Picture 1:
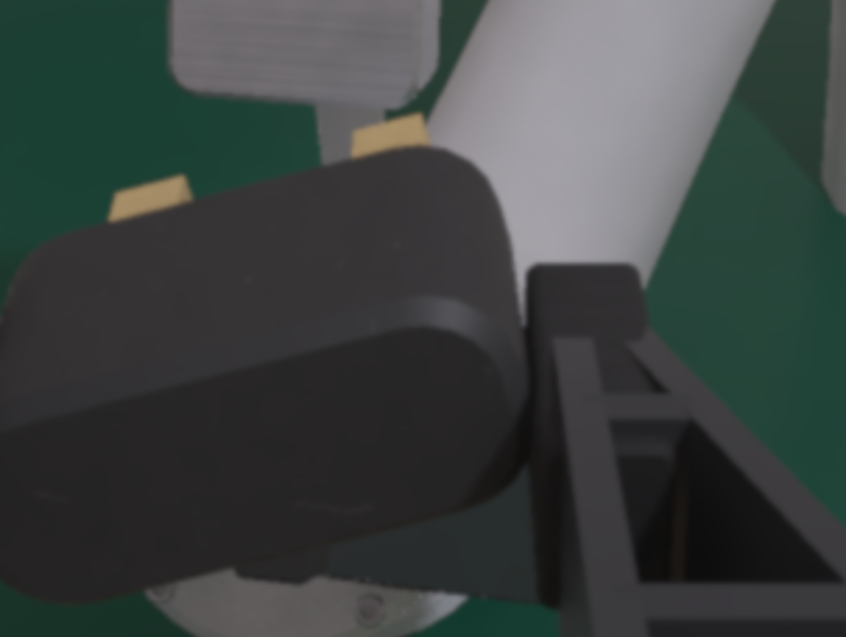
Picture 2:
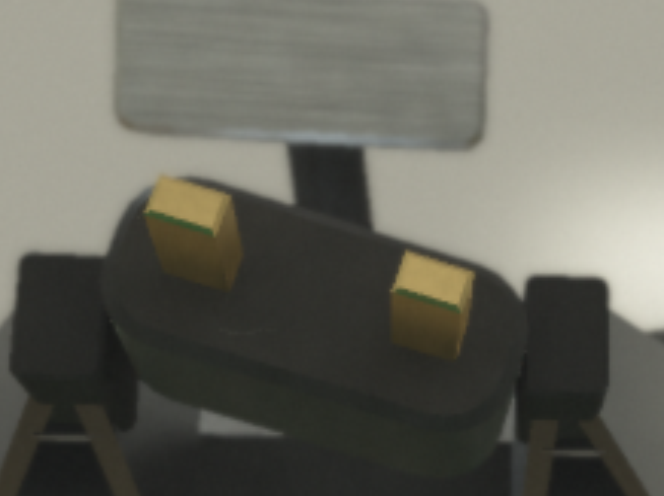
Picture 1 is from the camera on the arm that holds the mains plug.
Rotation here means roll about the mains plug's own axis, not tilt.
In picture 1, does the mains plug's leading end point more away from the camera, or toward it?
away
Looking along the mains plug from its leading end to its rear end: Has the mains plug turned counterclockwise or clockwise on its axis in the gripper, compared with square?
clockwise
